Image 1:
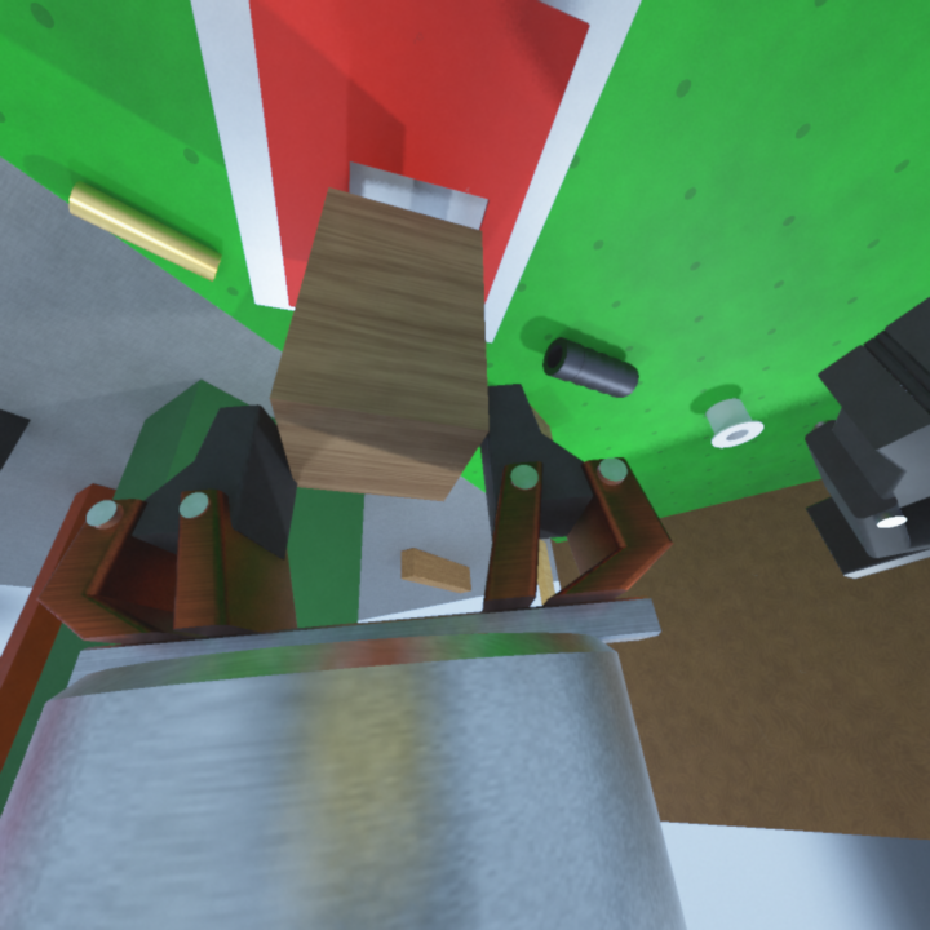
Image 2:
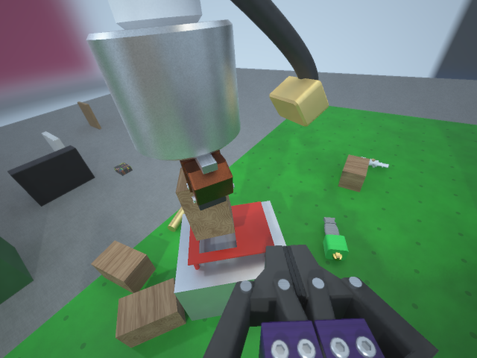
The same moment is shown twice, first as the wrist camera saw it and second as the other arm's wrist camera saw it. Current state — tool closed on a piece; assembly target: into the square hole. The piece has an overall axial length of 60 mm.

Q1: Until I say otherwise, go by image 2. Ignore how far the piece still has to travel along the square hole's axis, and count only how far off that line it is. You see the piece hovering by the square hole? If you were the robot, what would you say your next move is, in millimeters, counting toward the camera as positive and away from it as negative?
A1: +3.8 mm
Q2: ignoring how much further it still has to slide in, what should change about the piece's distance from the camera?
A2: make it closer
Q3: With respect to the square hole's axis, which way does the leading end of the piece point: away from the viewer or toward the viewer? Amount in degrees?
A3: toward, 4°
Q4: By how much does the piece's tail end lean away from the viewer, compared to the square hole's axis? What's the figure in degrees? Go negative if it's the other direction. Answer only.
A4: 4
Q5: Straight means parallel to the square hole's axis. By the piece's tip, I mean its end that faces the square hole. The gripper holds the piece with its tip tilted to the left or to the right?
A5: The tip is tilted to the right.
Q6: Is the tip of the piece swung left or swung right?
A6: It's swung right.
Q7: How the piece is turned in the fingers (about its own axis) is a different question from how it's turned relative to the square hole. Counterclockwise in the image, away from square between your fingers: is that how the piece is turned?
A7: No
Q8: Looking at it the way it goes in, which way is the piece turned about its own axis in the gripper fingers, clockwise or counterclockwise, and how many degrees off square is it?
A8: 17° clockwise
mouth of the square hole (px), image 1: (412, 249)
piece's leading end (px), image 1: (399, 275)
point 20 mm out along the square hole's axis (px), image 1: (413, 290)
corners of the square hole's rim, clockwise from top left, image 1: (349, 161), (489, 199), (455, 311), (347, 291)
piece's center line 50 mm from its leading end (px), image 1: (383, 423)
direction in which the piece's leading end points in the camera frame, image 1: [0.00, -0.89, 0.45]
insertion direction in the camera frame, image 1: [-0.08, -0.87, 0.49]
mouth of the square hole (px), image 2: (217, 234)
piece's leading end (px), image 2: (215, 222)
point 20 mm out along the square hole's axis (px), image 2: (214, 222)
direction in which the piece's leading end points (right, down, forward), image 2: [0.16, 0.80, 0.57]
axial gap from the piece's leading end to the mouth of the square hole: 15.1 mm
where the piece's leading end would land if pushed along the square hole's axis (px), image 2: (217, 231)
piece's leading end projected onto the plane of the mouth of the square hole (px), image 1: (399, 245)
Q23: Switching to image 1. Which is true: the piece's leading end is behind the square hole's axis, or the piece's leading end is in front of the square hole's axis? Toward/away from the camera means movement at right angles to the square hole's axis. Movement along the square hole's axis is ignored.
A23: in front
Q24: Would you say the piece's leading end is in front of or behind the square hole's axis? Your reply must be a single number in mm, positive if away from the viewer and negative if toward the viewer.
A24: -1.1
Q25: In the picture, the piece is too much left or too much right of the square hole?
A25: Too much left
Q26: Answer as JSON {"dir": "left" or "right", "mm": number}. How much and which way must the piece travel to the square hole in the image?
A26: {"dir": "right", "mm": 3.8}
